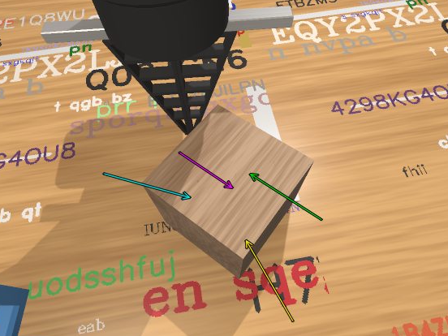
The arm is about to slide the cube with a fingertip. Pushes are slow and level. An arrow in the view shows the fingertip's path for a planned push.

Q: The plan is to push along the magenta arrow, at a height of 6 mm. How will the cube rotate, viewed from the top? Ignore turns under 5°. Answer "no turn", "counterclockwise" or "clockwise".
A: clockwise
